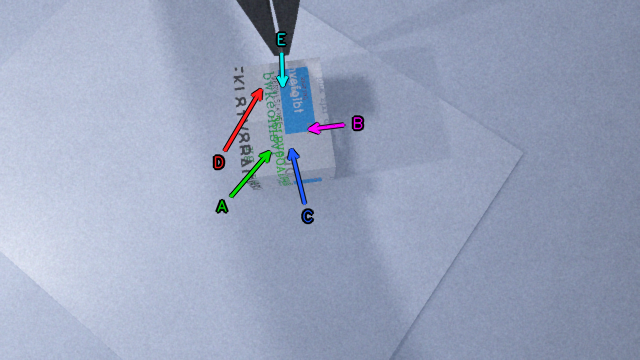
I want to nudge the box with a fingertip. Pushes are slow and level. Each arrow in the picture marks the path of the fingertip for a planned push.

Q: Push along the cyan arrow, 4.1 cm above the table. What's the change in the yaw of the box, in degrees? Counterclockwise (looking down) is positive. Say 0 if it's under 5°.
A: 0
